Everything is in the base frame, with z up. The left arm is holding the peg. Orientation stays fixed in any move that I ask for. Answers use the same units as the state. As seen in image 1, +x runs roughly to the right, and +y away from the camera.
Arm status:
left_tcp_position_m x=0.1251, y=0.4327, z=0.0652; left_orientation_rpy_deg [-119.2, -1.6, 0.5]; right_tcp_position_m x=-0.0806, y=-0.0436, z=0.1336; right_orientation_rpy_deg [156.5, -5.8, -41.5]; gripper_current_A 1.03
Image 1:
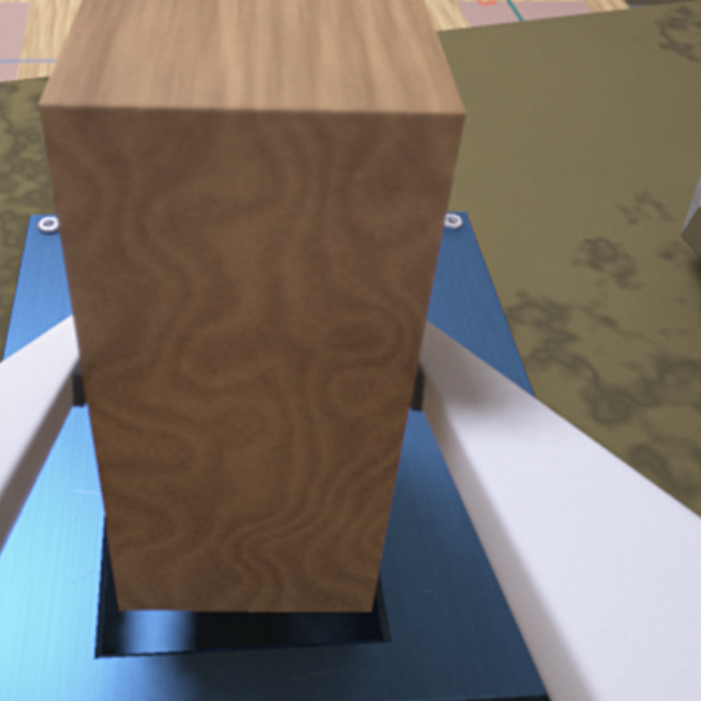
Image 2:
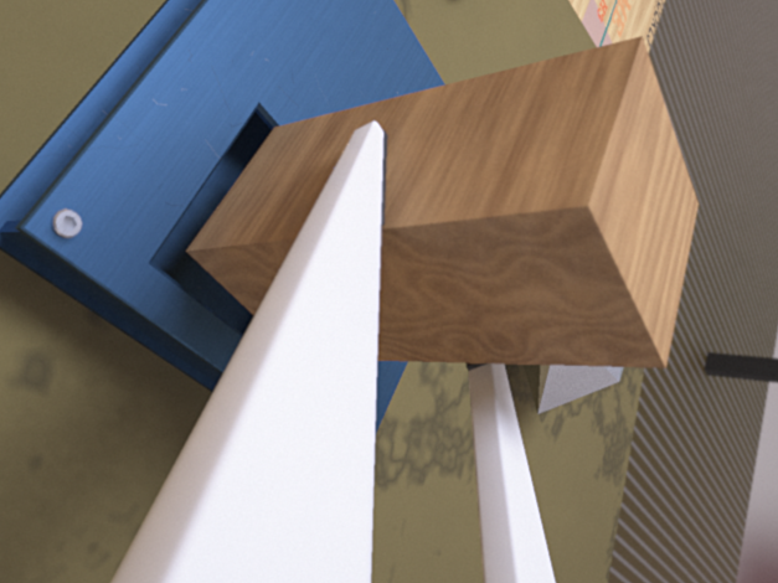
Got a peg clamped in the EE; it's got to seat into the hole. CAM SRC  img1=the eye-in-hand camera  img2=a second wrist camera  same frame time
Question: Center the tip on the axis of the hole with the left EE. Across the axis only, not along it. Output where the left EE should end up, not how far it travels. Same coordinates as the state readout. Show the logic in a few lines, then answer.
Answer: Now at x=0.1251, y=0.4327, z=0.0652
Move by x=-0.0016, y=-0.0011, z=0.0000
x: 0.1251 - 0.0016 = 0.1235
y: 0.4327 - 0.0011 = 0.4316
z: 0.0652 + 0.0000 = 0.0652
=> x=0.1235, y=0.4316, z=0.0652

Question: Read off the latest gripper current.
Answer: 1.03 A

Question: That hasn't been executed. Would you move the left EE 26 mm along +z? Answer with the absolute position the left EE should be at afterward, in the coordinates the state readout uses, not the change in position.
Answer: x=0.1251, y=0.4327, z=0.0912
